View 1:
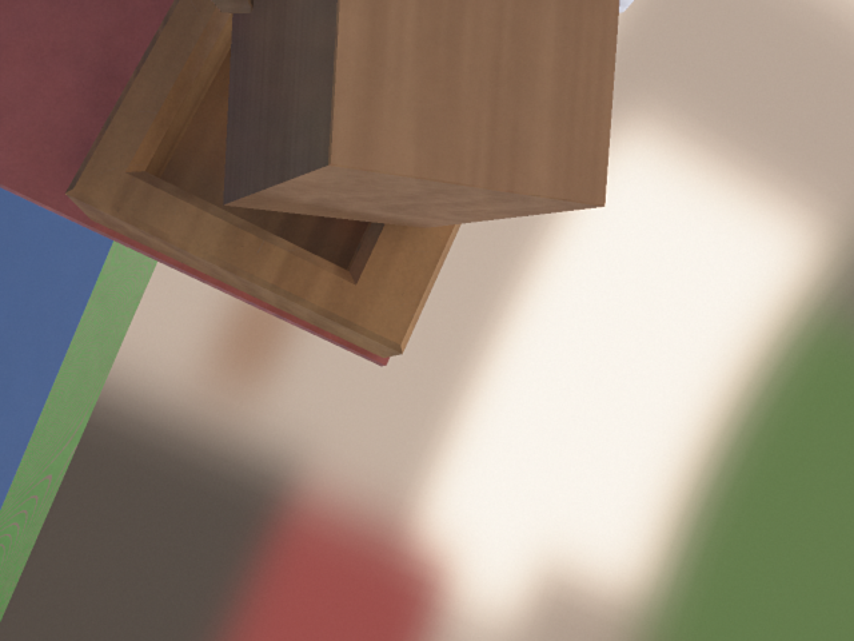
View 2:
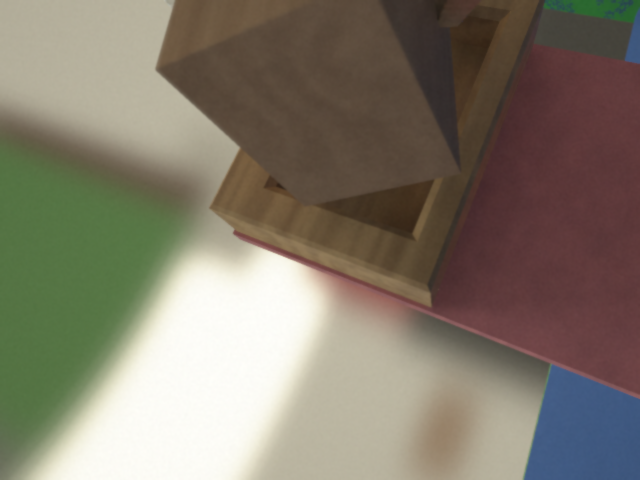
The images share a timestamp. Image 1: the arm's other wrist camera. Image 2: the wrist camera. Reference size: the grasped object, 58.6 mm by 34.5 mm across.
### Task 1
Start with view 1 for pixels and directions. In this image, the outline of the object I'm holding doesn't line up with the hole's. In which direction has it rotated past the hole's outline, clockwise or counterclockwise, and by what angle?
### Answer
Counterclockwise, 24°.

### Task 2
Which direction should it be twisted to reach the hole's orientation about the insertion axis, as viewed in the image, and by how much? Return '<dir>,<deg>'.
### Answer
clockwise,24

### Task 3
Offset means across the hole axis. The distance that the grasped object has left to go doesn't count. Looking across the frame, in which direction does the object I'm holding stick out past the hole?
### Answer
To the right.

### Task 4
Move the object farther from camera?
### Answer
No

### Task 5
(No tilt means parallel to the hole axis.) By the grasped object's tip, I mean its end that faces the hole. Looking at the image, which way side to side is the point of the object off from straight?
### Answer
Left

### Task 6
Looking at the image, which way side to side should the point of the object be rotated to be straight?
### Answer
Right

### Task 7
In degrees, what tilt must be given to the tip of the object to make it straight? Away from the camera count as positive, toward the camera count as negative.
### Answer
-5°

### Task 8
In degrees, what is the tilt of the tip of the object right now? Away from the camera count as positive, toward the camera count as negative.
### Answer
+5°
